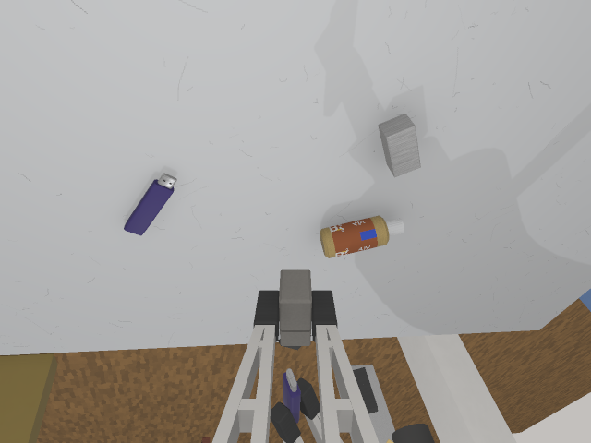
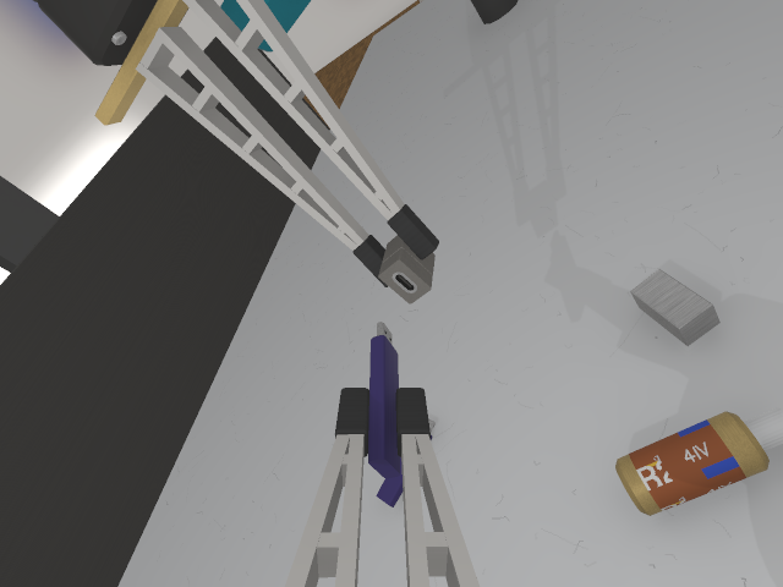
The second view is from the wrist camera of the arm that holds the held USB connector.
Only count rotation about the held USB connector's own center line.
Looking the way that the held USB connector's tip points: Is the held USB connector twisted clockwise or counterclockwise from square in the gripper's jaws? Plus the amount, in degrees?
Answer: Counterclockwise, 25°
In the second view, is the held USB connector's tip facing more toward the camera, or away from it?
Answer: Away
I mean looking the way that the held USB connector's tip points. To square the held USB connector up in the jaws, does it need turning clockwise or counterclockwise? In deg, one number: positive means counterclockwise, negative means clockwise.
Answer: -25
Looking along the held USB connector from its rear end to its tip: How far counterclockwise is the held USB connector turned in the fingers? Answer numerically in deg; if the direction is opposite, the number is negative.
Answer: 25
